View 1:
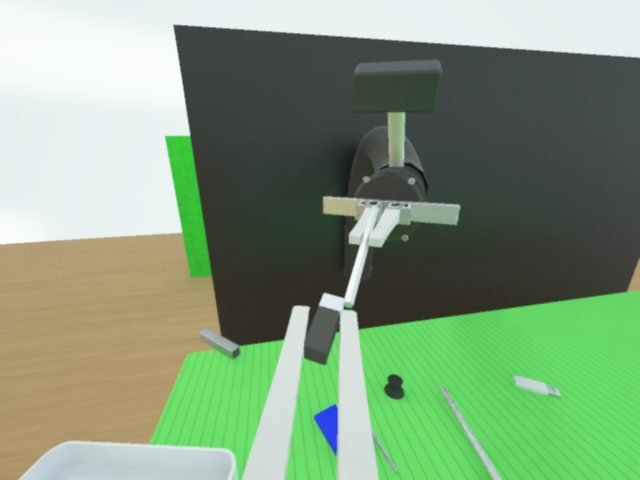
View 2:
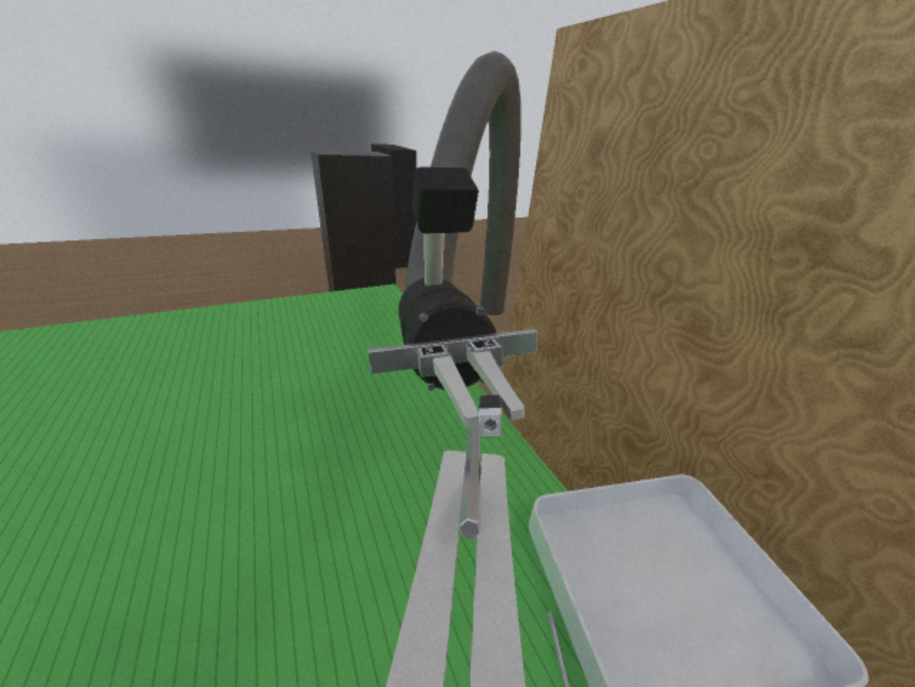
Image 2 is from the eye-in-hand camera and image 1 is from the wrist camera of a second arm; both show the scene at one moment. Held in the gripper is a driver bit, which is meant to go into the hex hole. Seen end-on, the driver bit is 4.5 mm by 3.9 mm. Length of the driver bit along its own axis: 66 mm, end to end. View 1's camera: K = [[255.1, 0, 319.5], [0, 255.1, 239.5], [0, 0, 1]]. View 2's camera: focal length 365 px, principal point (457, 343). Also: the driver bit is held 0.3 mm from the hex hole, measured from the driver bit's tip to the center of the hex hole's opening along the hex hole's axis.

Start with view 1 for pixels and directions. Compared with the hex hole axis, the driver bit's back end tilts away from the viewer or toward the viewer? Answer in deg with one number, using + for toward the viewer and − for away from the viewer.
4
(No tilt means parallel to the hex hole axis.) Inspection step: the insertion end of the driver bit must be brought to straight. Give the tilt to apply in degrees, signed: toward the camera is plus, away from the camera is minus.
4°
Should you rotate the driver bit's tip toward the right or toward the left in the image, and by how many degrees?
Toward the left, 2°
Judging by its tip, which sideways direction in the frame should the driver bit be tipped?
Left
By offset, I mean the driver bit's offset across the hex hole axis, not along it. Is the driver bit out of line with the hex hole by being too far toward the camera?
Yes
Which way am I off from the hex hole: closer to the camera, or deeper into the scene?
Closer to the camera.
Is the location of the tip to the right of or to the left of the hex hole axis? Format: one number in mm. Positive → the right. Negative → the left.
5.7
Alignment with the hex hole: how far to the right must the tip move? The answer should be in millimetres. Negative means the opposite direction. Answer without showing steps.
-5.7
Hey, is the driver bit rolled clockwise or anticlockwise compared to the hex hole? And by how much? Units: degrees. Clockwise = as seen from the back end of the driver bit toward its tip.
Hard to tell from this view: probably between 9 degrees clockwise and 21 degrees anticlockwise. I'd look again from closer, or from another side.
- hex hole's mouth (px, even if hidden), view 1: (333, 302)
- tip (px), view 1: (347, 305)
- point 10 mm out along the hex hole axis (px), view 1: (340, 284)
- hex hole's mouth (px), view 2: (490, 425)
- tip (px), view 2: (474, 425)
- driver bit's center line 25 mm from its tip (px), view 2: (473, 450)
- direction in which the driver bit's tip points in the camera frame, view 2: [0.06, -0.08, 0.99]
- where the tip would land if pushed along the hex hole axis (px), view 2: (474, 425)
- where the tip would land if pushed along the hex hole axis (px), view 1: (347, 305)
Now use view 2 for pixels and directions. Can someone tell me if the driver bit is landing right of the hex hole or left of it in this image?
It's landing left of it.
